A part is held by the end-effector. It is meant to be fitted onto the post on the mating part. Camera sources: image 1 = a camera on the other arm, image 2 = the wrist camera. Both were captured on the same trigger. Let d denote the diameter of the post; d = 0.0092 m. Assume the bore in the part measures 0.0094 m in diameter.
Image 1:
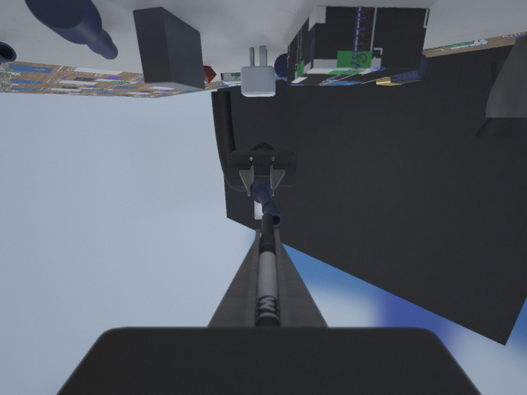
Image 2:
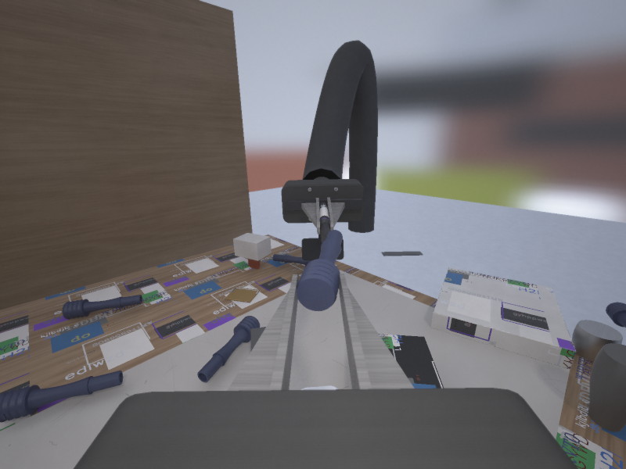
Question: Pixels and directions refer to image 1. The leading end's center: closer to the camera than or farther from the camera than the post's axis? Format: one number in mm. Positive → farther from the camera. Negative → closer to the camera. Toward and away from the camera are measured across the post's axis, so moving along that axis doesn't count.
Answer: 5.8
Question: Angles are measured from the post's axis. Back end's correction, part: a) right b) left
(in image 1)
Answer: a
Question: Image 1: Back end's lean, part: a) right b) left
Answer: b
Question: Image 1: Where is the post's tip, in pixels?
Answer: [267, 217]
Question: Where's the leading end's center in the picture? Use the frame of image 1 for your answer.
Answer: [275, 220]
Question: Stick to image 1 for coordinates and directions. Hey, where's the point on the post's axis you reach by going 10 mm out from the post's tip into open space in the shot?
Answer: [267, 213]
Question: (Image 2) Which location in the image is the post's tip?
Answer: [326, 240]
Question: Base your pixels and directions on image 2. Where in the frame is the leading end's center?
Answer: [334, 236]
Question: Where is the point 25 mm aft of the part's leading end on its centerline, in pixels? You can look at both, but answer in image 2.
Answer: [330, 248]
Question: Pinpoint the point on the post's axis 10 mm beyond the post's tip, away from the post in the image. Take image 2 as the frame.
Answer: [326, 244]
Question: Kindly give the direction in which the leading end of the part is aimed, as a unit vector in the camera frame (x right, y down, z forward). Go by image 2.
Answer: [0.19, -0.37, 0.91]
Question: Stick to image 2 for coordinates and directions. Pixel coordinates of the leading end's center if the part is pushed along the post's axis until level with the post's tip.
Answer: [334, 234]
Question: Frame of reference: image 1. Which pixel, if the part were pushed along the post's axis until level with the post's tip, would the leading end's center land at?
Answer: [275, 223]
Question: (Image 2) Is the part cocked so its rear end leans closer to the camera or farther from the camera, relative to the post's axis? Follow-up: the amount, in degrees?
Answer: 0°
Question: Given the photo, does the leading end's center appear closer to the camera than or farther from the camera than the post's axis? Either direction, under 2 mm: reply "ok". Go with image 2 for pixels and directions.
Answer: Closer
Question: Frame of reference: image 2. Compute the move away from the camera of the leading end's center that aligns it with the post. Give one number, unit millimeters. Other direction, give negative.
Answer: 4.5
